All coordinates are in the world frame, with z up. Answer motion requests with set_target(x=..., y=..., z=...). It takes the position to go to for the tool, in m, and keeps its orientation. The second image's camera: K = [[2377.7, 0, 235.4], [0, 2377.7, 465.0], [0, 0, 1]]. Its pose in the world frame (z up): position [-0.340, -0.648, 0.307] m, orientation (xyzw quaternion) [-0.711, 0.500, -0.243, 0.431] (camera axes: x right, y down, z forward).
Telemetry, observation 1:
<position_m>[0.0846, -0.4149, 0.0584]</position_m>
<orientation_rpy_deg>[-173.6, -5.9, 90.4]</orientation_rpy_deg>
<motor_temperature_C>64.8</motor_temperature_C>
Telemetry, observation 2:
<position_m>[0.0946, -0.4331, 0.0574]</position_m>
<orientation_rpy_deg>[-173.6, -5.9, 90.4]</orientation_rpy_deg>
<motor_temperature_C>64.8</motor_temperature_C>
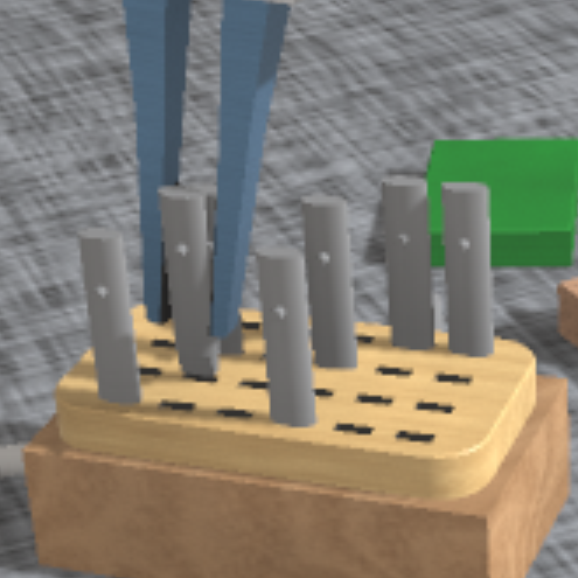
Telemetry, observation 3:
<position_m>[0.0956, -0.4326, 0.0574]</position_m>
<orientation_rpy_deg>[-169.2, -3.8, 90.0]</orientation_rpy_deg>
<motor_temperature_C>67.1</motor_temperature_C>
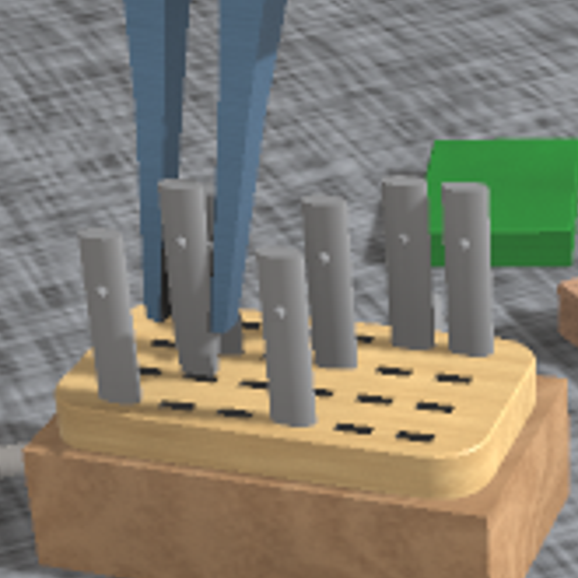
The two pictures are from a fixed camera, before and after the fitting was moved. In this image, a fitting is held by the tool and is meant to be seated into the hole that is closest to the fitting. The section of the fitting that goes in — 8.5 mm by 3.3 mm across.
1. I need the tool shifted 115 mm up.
set_target(x=0.0956, y=-0.4326, z=0.1724)
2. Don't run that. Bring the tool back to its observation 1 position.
set_target(x=0.0846, y=-0.4149, z=0.0584)
